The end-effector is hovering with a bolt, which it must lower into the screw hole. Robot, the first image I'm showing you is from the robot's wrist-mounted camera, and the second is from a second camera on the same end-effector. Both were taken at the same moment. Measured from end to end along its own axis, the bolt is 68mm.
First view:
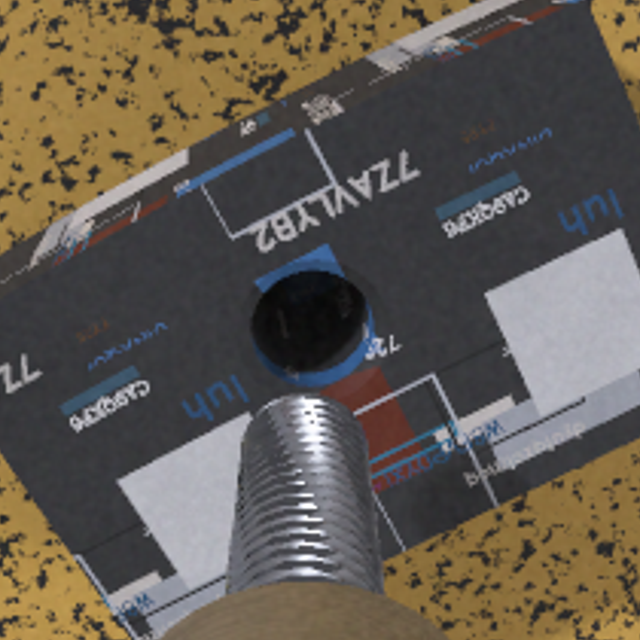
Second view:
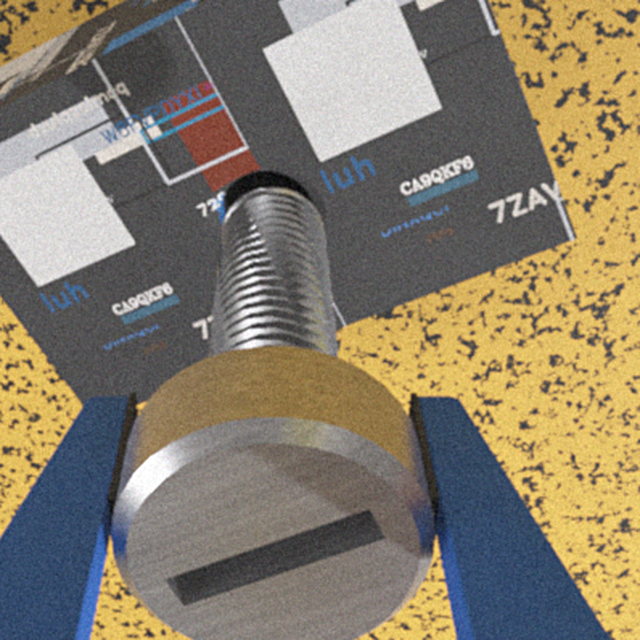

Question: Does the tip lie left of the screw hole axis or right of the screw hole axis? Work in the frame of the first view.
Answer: left

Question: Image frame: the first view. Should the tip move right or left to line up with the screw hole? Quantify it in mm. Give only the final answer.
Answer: 4.5 mm right

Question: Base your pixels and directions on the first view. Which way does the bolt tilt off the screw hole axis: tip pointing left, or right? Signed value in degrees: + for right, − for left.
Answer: +5

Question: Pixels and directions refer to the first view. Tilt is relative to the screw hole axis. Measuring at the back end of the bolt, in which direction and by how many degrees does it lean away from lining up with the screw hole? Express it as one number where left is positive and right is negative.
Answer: +5°

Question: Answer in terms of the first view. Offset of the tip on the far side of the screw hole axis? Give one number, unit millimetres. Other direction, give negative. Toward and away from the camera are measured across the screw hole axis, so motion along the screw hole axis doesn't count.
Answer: +7.5

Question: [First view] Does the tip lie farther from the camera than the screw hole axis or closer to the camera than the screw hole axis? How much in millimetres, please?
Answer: 7.5 mm farther

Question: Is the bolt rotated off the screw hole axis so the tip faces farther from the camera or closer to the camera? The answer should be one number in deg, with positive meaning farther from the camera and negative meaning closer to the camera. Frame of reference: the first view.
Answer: -1

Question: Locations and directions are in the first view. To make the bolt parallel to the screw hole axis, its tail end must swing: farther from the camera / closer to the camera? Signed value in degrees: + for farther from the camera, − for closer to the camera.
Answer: -1
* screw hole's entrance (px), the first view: (313, 333)
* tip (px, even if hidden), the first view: (304, 448)
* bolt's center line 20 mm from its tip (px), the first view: (304, 527)
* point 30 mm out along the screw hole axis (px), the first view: (336, 414)
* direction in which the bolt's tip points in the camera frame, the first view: [0.00, -0.55, 0.84]
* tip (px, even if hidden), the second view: (273, 233)
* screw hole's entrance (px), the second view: (266, 220)
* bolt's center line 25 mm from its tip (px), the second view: (273, 318)
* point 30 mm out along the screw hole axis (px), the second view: (249, 314)
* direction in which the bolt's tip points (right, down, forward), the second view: [0.00, -0.55, 0.84]
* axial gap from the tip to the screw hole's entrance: 20.1 mm
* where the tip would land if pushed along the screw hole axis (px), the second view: (282, 176)
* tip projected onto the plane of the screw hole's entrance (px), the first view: (293, 390)

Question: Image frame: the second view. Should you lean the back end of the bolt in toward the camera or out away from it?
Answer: away
